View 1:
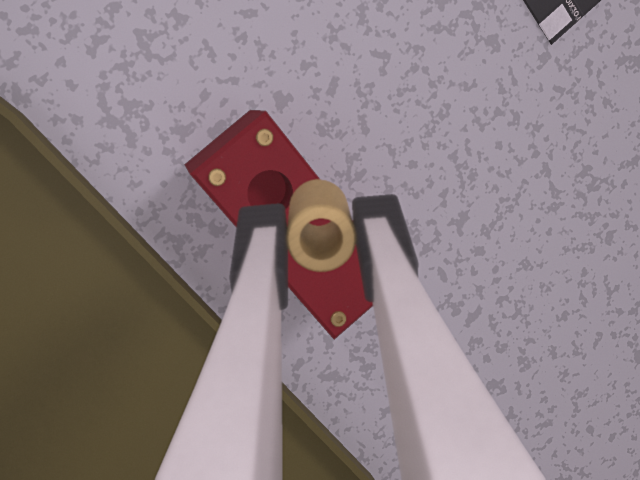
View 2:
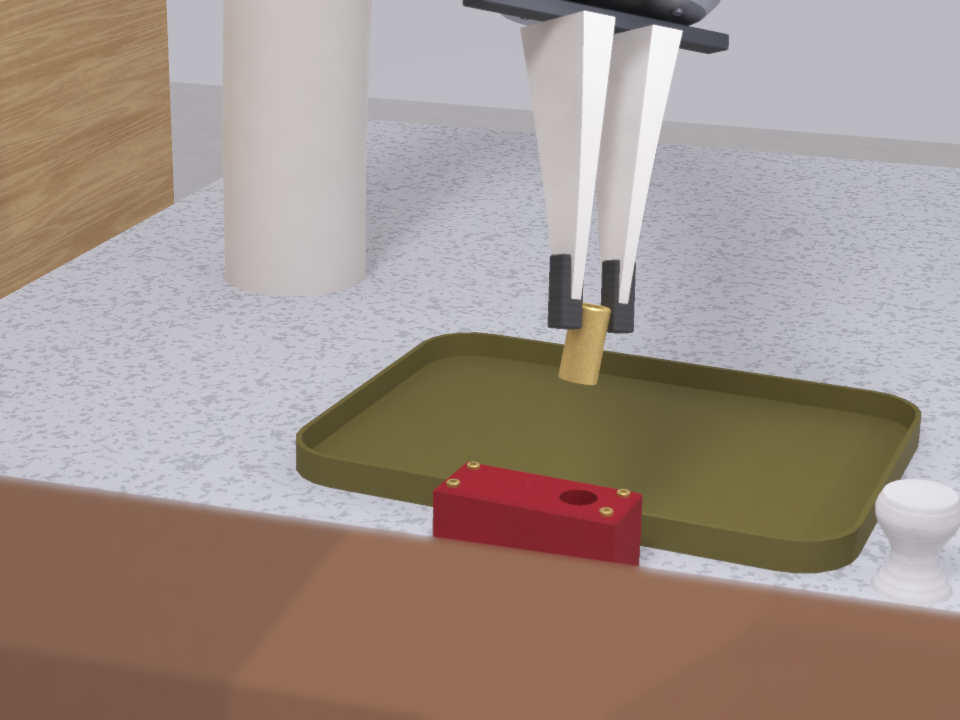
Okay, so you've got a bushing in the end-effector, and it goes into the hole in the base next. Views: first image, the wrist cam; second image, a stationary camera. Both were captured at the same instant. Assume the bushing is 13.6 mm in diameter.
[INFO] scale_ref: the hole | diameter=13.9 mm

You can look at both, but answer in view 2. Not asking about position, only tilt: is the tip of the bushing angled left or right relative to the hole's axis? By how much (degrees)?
Left, 9 degrees
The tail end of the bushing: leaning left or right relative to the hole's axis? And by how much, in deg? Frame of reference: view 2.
Right, 9 degrees
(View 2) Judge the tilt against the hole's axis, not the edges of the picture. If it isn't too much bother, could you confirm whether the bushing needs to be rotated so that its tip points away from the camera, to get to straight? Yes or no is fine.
Yes
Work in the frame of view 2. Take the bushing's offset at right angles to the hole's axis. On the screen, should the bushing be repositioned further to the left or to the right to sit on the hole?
It should be repositioned further to the right.
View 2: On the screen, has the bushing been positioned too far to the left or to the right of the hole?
It has been positioned too far to the left.
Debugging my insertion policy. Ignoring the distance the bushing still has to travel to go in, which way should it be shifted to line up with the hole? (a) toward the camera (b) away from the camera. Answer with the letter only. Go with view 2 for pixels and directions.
b
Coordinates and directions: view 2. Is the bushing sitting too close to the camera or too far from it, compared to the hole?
Too close
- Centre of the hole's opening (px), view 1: (270, 193)
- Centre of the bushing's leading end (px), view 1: (318, 208)
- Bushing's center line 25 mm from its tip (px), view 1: (321, 237)
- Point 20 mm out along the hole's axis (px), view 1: (283, 202)
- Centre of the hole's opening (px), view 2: (578, 497)
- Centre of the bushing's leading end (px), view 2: (577, 380)
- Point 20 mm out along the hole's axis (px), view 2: (580, 445)
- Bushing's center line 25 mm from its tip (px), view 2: (590, 310)
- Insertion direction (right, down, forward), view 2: [-0.02, 0.94, 0.33]
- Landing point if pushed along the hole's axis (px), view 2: (573, 501)
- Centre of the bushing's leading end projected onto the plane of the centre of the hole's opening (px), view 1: (281, 185)
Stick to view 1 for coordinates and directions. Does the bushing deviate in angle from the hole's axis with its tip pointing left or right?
Right
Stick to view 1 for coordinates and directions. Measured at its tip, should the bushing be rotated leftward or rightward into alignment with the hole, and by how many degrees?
Leftward, 13°
